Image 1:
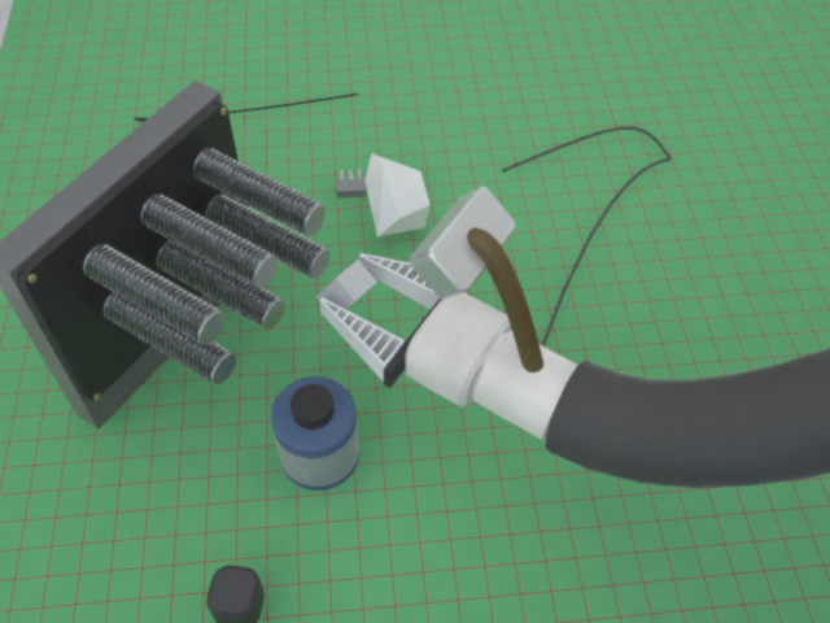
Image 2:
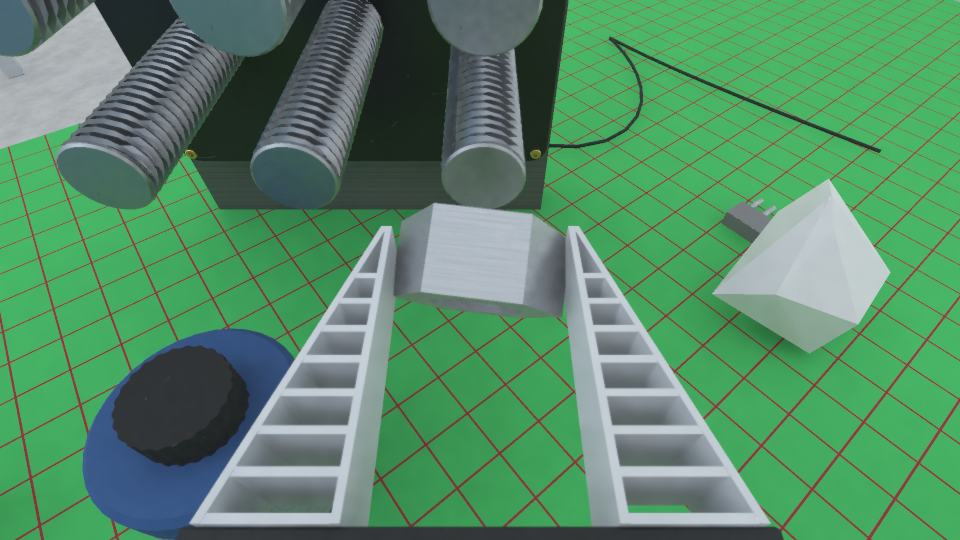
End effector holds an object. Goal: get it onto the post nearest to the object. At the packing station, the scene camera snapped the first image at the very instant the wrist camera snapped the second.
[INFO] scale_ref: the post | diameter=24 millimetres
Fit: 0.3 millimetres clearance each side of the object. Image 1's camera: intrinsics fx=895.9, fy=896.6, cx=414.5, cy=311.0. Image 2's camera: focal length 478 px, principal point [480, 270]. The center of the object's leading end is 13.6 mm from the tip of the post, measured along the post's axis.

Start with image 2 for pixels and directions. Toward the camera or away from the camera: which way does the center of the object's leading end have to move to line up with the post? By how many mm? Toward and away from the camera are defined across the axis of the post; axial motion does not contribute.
5.3 mm toward
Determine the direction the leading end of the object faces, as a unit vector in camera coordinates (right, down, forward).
[0.13, -0.98, 0.17]
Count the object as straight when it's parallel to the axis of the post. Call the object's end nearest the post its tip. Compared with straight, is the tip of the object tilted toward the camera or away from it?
The tip is tilted 29° toward the camera.
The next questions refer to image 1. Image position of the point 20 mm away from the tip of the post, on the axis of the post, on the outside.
[344, 276]
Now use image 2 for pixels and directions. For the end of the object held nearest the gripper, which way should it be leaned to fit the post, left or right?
right
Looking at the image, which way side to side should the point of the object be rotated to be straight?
Left
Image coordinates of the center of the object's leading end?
[485, 229]
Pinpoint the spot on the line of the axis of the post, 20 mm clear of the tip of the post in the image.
[484, 233]
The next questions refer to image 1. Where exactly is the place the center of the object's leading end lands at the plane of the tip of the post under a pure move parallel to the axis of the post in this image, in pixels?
[321, 268]
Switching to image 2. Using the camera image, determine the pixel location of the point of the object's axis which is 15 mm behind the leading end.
[477, 286]
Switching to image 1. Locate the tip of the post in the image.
[320, 264]
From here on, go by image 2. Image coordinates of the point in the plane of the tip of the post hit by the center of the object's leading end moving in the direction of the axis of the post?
[484, 194]
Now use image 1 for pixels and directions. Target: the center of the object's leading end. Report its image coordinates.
[337, 277]
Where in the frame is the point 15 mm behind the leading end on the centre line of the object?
[351, 293]
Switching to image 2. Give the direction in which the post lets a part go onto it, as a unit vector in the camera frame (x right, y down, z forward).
[0.00, -0.77, 0.63]
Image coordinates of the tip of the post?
[483, 180]
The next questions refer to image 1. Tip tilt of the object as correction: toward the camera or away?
As correction, the tip should be tilted 22° away from the camera.
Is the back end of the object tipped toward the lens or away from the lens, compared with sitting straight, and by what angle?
Away from the lens, 22°
